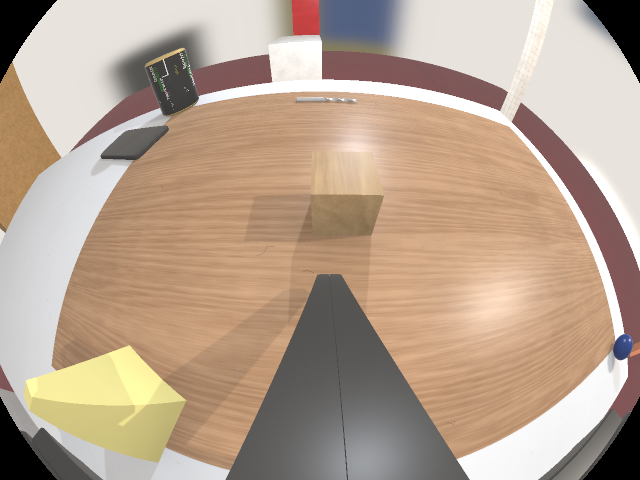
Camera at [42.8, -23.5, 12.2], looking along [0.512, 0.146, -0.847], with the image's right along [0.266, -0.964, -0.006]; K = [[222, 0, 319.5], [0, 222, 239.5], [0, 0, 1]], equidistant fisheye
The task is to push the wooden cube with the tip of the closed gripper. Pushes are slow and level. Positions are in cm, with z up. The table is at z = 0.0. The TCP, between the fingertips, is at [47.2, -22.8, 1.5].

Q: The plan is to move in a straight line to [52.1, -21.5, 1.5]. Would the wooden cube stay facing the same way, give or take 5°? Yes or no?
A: No
